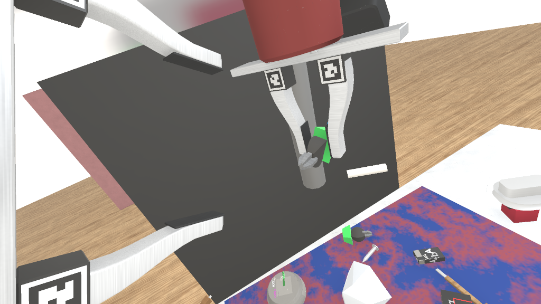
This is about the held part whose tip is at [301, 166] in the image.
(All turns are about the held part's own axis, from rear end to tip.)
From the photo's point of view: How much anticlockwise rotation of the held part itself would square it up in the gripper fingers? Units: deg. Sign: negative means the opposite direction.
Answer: 21
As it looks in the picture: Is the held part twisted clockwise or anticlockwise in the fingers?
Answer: Clockwise
